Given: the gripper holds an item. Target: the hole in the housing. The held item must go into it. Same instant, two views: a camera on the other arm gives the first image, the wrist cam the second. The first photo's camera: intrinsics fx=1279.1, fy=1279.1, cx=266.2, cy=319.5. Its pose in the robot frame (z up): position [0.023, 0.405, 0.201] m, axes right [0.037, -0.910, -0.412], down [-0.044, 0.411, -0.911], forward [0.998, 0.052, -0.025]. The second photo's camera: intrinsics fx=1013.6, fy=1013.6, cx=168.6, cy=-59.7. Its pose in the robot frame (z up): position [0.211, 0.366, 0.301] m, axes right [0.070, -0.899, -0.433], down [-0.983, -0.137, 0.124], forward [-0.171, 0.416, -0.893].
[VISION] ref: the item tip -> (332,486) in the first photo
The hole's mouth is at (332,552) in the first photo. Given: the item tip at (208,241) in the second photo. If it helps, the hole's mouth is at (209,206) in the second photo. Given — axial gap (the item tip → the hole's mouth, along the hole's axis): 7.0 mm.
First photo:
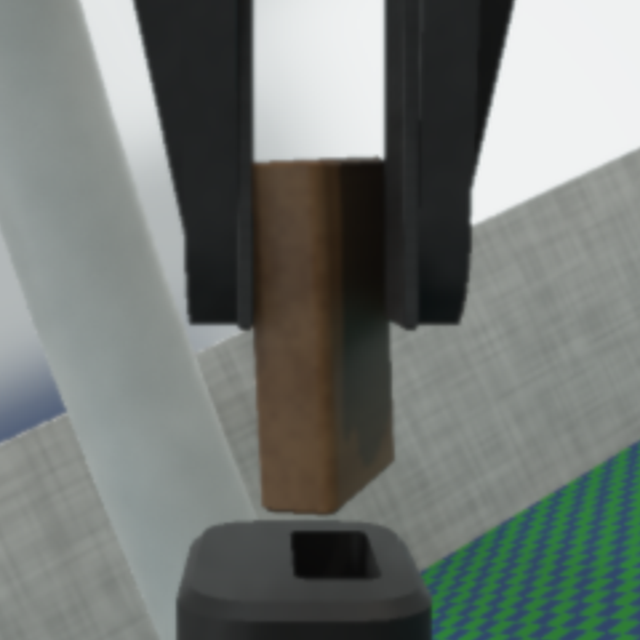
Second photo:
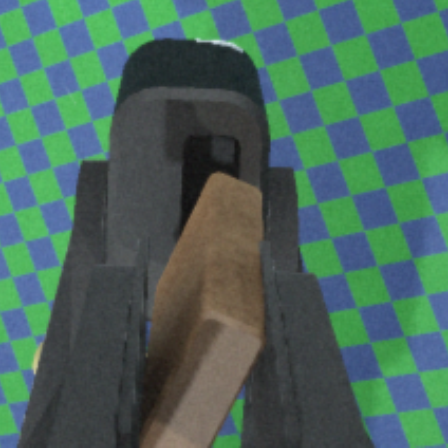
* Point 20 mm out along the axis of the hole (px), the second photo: (211,276)

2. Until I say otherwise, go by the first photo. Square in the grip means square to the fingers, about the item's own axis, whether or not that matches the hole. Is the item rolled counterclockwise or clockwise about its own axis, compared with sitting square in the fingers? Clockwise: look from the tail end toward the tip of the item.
Clockwise

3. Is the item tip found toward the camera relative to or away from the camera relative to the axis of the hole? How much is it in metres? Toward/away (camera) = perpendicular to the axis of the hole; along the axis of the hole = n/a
Toward, 0.0019 m

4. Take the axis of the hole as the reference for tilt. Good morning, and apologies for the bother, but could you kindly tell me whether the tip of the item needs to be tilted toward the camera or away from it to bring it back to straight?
Toward

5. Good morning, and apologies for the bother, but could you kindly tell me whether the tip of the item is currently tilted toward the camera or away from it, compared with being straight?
Away
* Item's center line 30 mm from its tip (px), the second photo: (198,389)
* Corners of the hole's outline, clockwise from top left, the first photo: (289,530), (365,530), (383,579), (293,579)

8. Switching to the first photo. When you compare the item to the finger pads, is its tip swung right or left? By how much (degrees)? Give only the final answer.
Right, 3°
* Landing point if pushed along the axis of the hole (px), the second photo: (207,218)
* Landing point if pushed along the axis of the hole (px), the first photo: (332,557)

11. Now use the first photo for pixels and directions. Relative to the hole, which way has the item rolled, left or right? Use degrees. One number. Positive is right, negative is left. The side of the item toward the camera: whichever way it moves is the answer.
-21
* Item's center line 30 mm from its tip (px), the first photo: (319,176)
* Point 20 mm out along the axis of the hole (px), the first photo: (333,351)
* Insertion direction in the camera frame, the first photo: [0.00, 1.00, 0.05]

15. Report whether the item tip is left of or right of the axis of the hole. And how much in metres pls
Left, 0.0001 m

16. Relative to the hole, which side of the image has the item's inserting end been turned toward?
Right

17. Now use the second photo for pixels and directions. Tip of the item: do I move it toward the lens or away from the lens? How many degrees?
Away from the lens, 4°

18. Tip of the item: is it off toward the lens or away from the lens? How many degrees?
Toward the lens, 4°

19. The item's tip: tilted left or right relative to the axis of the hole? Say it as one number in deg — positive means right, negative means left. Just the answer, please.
3

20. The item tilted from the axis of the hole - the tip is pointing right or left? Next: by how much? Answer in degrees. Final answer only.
Right, 3°
